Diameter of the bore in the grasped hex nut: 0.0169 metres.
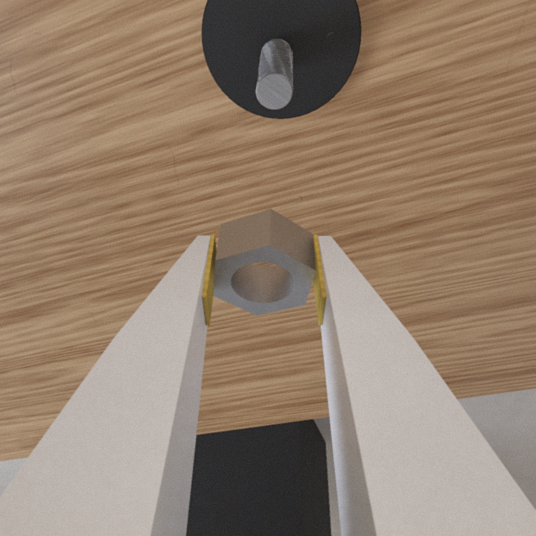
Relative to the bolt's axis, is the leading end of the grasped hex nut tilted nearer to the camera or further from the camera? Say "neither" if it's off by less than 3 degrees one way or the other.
nearer

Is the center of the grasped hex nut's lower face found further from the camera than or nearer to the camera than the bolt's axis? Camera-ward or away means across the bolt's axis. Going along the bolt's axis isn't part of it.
further

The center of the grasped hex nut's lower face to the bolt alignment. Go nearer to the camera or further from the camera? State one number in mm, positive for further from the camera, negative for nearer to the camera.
-10.0
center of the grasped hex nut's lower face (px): [264, 247]
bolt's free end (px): [274, 92]
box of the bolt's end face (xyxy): [257, 74, 291, 109]
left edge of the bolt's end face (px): [257, 90]
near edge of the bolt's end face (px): [275, 74]
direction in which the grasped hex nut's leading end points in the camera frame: [0.03, -0.75, 0.66]
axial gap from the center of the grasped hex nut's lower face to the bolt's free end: 89.0 mm
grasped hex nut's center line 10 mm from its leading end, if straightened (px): [262, 270]
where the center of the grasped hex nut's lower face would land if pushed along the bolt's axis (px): [273, 115]
